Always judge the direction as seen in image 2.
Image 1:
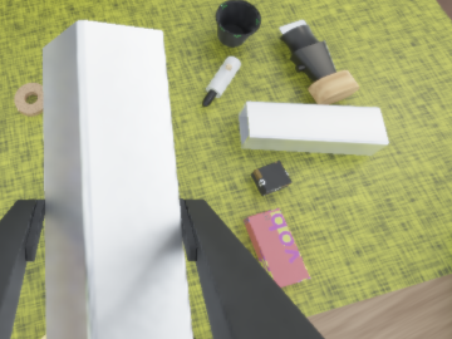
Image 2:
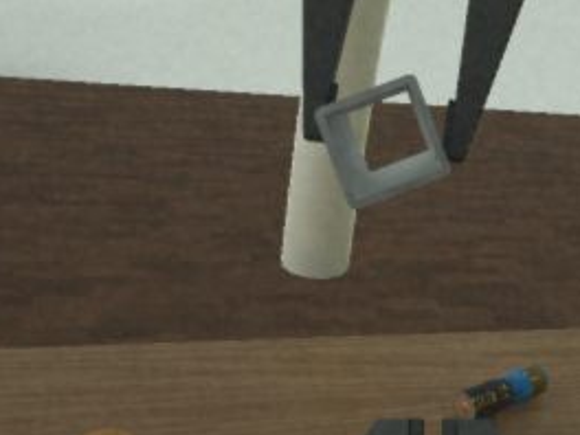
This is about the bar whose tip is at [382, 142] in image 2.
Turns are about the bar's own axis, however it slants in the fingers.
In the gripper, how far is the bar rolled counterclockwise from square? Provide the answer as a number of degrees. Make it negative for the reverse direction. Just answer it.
29

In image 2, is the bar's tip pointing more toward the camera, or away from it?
Toward
